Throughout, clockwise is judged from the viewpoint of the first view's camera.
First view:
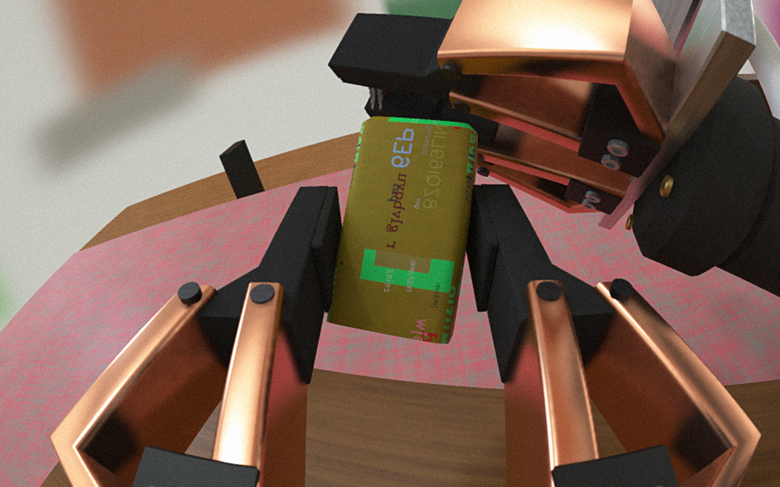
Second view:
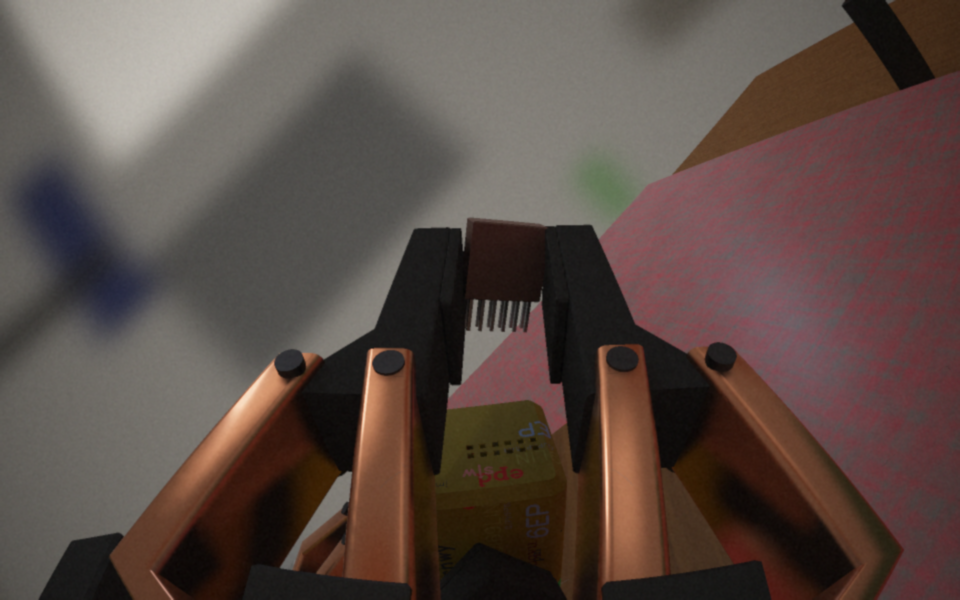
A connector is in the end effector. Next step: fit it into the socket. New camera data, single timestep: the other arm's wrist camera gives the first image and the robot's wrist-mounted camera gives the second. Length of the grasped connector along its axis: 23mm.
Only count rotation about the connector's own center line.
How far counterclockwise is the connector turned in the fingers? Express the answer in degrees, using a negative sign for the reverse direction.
-16
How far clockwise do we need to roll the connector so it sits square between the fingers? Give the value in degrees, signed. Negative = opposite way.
-16
